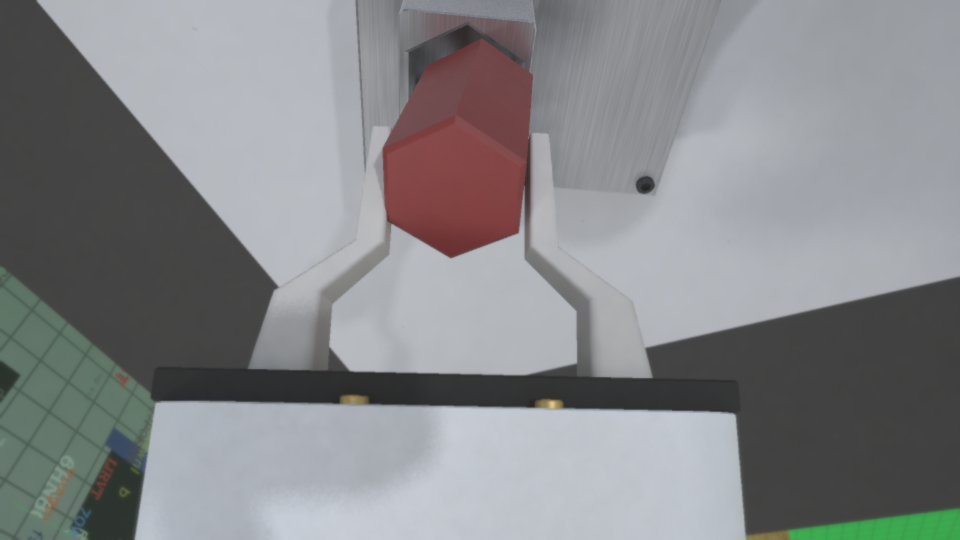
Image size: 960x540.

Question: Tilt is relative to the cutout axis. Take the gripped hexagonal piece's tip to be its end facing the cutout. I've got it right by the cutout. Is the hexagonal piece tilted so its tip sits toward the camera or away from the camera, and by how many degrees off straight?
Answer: Tip away from the camera, 6°
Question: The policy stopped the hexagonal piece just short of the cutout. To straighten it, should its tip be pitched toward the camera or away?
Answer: Its tip should be pitched toward the camera.
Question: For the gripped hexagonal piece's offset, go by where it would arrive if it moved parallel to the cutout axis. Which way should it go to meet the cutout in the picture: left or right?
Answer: Left
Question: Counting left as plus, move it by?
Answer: 4.4 mm
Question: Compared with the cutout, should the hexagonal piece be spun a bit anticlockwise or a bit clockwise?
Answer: clockwise
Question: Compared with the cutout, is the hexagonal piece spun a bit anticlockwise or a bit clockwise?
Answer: anticlockwise
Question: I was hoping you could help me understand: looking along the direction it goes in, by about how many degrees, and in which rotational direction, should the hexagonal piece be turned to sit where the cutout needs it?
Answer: 2° clockwise
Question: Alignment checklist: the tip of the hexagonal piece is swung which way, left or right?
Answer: right
